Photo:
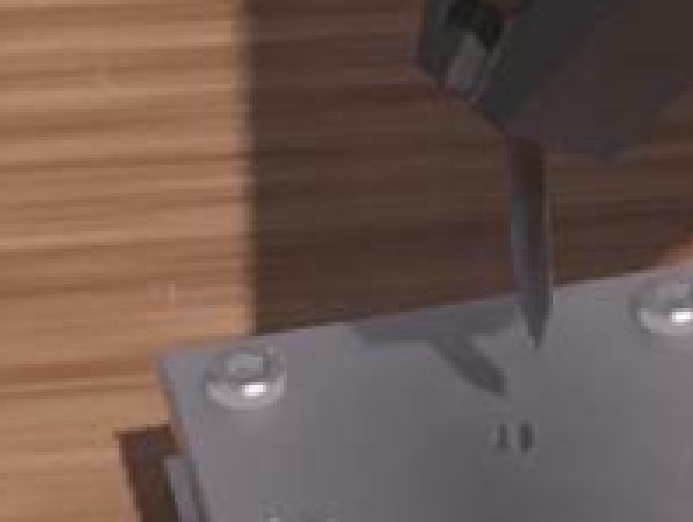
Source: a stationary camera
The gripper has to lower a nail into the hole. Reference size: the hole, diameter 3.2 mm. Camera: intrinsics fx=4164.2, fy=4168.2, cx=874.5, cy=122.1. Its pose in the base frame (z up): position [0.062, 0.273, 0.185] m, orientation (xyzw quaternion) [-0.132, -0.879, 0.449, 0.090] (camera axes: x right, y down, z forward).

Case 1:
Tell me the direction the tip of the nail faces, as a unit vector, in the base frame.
[-0.02, 0.08, -1.00]
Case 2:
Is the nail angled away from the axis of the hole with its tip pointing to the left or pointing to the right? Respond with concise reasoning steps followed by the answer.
Tip at (538, 347)
10 mm back along its center line: (530, 226)
If it were straight, that would be at (537, 232)
The difference has a component of 6.3 px to the left
At about 14.77 px/mm, that's 6.3 / 14.77 = 0.4 mm
Its rear end leans asin(0.4 / 10) = 2° that way, so its tip points to the right
Answer: right
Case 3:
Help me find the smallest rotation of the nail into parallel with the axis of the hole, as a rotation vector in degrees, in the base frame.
[-4, -1, 0]
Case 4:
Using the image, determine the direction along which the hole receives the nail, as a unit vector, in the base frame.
[0.00, 0.00, -1.00]
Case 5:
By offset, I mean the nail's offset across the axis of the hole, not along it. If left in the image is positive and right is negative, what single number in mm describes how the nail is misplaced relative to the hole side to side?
-1.6 mm
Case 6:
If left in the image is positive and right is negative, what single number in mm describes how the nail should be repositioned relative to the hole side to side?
+1.6 mm
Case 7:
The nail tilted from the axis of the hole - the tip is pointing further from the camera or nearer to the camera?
nearer
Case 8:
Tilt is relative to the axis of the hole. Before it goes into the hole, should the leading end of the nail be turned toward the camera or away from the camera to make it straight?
away
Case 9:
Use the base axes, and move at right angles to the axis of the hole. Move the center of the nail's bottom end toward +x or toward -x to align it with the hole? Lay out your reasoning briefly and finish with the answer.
Move to the right ≈ -1.6 mm, along [-0.97, 0.24, 0.00]
Move further from the camera ≈ -0.9 mm, along [-0.24, -0.97, 0.00]
x: -1.6 × -0.97 + -0.9 × -0.24 = 1.8 mm
Answer: +x
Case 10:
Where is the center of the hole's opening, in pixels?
(516, 437)
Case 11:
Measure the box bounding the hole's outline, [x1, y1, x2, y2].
[493, 422, 538, 451]
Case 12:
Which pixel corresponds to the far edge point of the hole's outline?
(515, 422)
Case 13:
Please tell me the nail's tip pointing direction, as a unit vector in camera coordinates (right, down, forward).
[0.01, 0.85, 0.53]
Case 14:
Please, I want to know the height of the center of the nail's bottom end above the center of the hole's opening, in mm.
7.2 mm
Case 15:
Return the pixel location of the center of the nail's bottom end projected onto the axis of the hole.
(515, 356)
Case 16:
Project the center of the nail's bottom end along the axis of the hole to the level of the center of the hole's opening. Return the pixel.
(538, 428)
